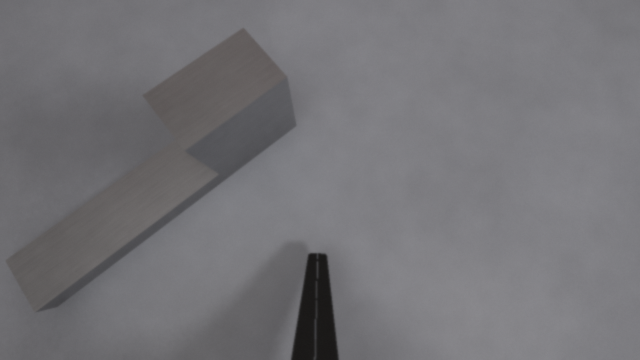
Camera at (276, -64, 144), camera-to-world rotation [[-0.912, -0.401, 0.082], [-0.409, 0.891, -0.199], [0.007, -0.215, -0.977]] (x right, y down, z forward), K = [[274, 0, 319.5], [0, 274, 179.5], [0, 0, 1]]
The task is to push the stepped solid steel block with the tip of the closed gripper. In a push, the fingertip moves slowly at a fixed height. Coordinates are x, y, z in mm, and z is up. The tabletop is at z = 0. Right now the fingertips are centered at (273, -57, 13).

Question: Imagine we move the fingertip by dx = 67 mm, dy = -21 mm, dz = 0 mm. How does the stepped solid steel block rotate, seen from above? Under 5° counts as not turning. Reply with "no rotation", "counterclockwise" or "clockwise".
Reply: no rotation

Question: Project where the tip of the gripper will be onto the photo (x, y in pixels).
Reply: (211, 160)
